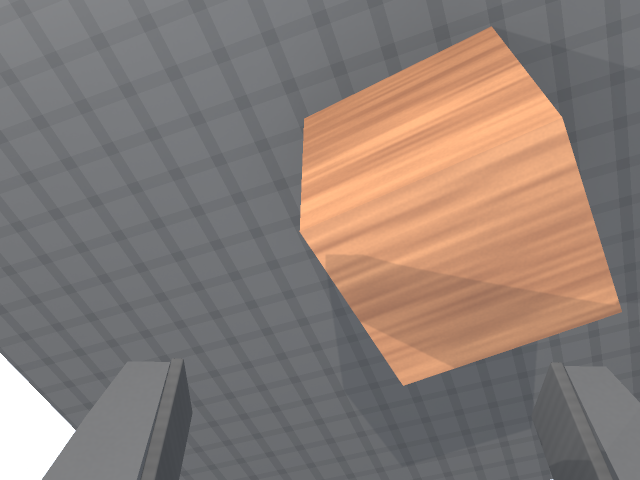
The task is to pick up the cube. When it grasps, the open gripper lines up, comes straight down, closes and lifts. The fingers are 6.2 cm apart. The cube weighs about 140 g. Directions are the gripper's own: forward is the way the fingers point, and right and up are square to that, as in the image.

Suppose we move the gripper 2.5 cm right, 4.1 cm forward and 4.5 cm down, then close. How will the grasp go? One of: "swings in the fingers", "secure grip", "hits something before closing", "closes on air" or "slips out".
closes on air

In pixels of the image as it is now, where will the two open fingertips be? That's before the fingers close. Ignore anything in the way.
[323, 376] and [547, 378]

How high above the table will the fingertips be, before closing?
6.4 cm

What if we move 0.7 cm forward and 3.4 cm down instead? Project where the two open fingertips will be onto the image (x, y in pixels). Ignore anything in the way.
[210, 463] and [493, 466]

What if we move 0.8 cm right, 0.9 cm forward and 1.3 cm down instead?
[244, 391] and [551, 394]
